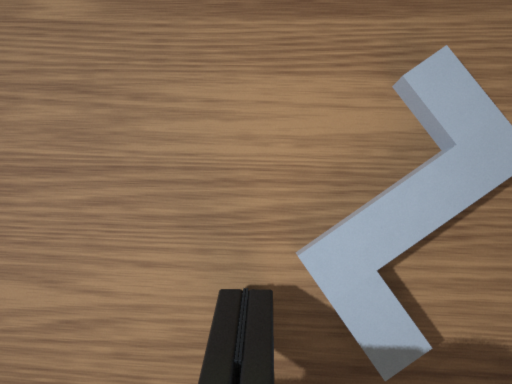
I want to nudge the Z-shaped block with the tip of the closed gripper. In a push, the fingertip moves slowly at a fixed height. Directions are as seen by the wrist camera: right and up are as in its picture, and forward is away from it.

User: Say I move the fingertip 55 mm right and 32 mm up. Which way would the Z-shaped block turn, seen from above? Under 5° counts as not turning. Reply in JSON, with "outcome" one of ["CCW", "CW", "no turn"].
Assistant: {"outcome": "no turn"}
